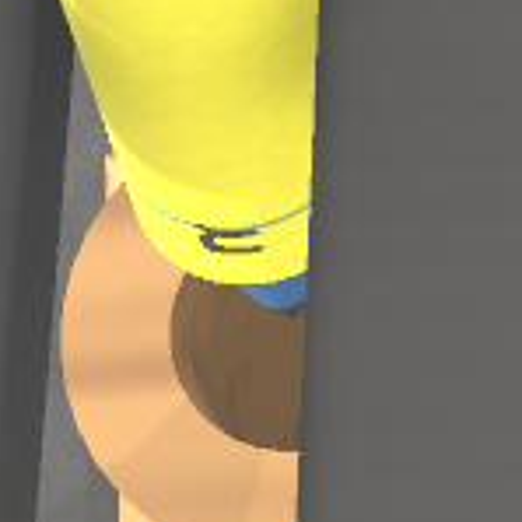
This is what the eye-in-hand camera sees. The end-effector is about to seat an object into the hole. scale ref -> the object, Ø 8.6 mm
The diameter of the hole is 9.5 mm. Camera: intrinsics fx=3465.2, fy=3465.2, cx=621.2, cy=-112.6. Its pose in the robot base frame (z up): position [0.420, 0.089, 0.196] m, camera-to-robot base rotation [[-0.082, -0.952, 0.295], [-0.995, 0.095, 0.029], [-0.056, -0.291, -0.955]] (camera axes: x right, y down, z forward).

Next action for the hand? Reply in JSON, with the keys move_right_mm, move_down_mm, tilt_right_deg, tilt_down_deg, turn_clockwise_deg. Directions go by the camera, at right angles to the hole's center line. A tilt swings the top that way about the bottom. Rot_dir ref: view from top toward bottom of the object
{"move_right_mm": 0.0, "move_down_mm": 0.7, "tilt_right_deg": -2, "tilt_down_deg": 12, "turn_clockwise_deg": 0}
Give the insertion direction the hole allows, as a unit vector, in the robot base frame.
[0.00, 0.00, -1.00]
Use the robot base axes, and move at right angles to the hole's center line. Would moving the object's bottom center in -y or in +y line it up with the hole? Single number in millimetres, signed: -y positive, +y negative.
0.0
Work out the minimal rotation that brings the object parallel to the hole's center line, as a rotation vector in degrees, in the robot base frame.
[-3, -12, 0]
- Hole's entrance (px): [292, 327]
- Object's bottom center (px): [290, 308]
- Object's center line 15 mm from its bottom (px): [244, 142]
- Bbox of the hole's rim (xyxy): [170, 206, 414, 451]
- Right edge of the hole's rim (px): [414, 326]
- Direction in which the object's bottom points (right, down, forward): [0.02, 0.49, 0.87]
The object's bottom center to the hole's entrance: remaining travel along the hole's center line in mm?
Hard to tell from nearly end-on: about 0 to 3 mm. A side view would help.
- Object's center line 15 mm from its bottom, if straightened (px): [226, 231]
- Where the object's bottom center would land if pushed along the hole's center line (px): [291, 309]
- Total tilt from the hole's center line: 13°
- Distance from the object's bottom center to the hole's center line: 0.7 mm
